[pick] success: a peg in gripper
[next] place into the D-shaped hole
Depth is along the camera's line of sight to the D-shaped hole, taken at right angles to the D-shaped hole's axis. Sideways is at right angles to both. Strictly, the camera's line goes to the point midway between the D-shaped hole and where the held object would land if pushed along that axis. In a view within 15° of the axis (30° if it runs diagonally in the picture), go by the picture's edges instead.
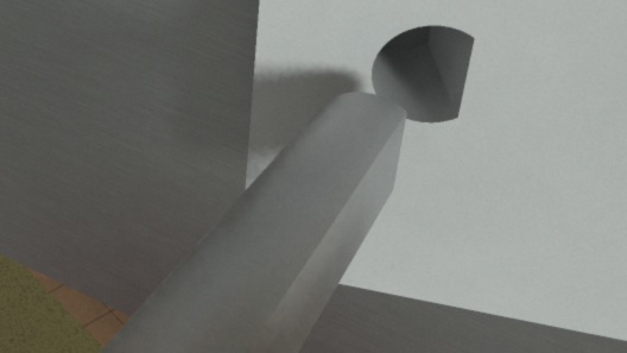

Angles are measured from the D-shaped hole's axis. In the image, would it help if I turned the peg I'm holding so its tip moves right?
No
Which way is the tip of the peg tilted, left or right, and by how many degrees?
Right, 19 degrees
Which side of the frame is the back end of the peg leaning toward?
Left
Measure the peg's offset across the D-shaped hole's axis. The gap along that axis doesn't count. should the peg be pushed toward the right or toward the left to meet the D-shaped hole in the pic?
toward the right
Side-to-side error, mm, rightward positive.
-14.7 mm
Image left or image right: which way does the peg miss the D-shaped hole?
Image left
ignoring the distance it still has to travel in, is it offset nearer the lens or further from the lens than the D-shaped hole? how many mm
further from the lens, 5.5 mm
